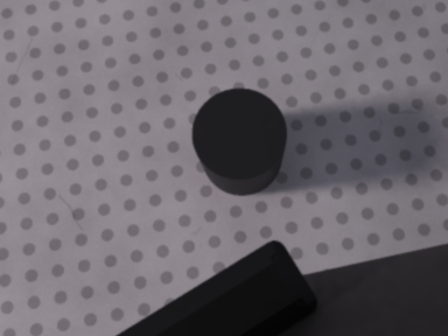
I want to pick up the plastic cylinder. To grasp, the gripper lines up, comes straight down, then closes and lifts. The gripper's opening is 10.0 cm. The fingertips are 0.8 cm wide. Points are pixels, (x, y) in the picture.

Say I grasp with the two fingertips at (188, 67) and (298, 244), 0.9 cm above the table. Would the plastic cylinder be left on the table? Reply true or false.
false
